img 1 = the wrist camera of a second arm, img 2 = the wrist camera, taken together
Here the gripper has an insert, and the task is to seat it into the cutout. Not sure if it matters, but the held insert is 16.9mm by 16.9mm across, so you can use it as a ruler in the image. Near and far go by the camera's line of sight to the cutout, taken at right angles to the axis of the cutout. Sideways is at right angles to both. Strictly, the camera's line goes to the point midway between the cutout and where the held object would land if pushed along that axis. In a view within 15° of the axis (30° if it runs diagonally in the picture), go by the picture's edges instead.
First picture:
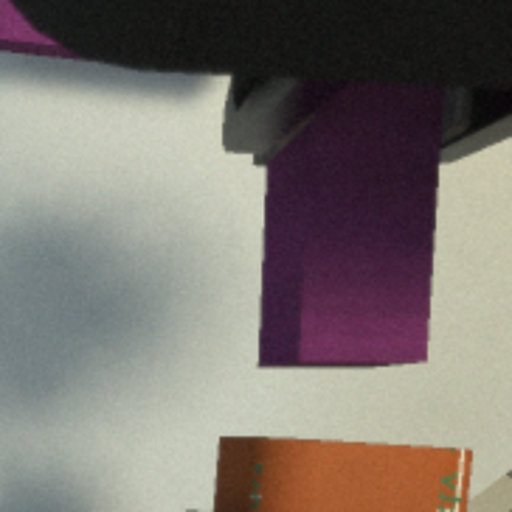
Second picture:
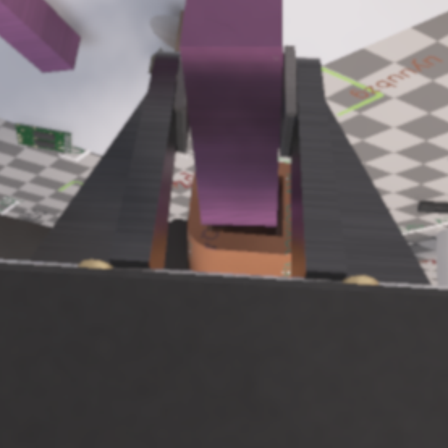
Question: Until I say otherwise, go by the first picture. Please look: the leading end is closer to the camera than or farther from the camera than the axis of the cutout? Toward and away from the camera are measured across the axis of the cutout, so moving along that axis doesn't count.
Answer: closer

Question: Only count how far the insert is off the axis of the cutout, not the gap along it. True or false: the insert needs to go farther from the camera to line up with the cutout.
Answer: True

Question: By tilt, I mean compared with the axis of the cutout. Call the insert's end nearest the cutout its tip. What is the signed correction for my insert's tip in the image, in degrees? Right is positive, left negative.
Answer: -2°

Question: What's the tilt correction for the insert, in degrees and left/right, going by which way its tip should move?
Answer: 2° left

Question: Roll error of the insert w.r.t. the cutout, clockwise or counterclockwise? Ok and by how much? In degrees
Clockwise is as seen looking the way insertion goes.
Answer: counterclockwise, 1°

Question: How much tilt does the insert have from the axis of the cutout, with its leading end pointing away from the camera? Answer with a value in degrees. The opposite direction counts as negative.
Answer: +3

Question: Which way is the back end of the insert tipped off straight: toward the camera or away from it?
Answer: The back end is tipped toward the camera.

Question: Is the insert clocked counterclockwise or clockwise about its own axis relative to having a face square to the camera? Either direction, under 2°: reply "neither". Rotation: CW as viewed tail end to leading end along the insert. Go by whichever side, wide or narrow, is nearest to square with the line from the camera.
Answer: counterclockwise
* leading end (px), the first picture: (335, 365)
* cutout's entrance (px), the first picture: (326, 442)
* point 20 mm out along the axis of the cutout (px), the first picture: (338, 310)
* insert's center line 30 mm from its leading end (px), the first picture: (347, 151)
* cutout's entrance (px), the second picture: (246, 202)
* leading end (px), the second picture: (240, 193)
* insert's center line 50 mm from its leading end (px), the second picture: (234, 36)
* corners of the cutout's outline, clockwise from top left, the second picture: (212, 171), (284, 175), (283, 236), (206, 231)
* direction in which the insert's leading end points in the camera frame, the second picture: [0.07, 0.62, 0.78]
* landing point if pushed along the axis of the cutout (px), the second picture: (238, 220)
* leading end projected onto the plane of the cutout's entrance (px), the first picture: (328, 441)

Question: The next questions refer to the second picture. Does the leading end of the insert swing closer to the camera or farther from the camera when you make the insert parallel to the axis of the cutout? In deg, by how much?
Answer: closer, 2°

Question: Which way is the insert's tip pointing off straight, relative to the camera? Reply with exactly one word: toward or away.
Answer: away

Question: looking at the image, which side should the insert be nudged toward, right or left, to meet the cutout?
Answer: right

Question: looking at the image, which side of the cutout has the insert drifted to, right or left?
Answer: left
